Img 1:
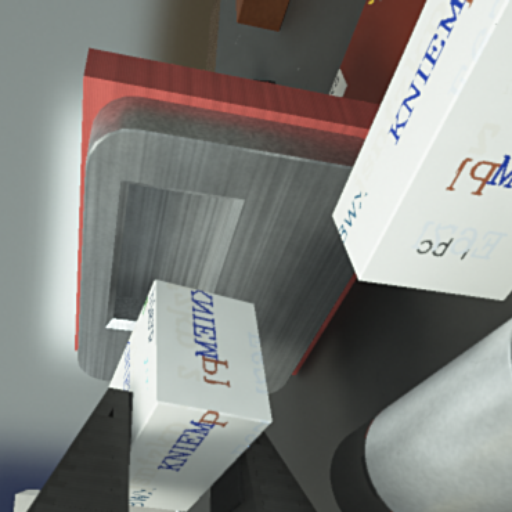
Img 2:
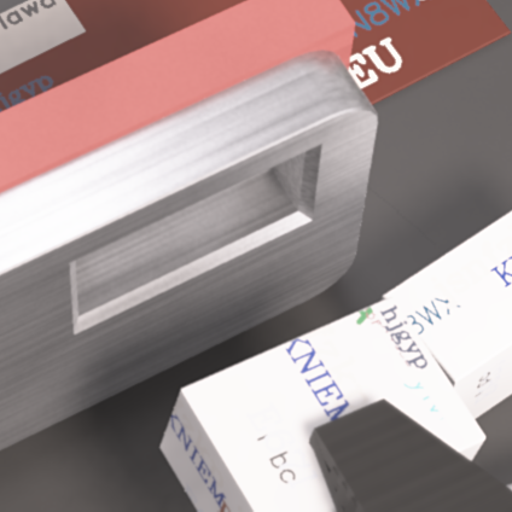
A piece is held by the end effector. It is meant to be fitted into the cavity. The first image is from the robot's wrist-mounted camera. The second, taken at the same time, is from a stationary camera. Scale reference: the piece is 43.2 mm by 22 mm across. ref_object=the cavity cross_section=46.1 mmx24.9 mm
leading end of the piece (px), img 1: (171,354)
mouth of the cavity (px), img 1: (166,272)
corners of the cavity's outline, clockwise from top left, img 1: (128,189), (234,205), (193,333), (112,323)
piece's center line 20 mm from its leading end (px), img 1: (173,425)
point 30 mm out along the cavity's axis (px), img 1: (165,360)
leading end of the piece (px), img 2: (275,370)
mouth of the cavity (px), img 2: (196,240)
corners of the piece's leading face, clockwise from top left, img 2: (180,388), (392,295), (363,354), (159,445)
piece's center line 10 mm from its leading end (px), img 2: (304,417)
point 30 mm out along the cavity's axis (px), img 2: (278,376)
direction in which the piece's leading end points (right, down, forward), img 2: [-0.48, -0.77, 0.41]
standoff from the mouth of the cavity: 28.3 mm
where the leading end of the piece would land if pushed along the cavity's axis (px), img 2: (197,243)
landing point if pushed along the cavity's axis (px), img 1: (171,271)
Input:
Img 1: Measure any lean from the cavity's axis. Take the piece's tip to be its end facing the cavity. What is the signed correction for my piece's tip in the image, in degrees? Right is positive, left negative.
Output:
2°
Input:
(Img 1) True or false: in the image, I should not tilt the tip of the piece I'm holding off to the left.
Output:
True
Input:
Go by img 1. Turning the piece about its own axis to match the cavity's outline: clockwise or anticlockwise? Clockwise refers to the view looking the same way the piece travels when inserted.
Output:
anticlockwise
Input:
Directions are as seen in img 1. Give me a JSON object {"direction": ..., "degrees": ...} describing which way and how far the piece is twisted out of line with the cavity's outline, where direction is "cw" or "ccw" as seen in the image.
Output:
{"direction": "cw", "degrees": 10}
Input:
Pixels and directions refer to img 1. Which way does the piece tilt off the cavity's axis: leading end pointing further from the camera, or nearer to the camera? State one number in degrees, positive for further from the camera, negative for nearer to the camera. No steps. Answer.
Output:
+1
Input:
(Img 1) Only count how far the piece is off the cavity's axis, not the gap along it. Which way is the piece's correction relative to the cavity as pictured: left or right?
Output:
Left
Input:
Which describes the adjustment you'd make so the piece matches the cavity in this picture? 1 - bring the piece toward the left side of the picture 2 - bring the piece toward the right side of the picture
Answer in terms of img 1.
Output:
1
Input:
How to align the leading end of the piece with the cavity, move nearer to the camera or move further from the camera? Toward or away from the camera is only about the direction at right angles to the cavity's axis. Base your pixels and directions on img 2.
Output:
nearer
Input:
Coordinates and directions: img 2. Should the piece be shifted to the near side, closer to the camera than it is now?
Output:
Yes
